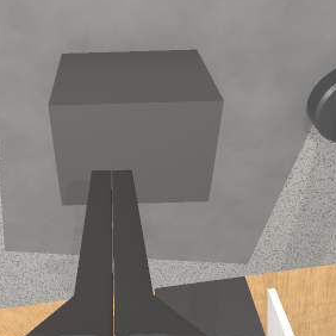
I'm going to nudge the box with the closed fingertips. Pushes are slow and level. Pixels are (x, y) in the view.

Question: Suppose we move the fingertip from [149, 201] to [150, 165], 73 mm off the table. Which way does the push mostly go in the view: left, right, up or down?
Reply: up

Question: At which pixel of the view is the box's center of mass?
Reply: [132, 124]

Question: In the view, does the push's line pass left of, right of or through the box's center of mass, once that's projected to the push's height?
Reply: Right of it

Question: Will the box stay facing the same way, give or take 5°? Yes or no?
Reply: No
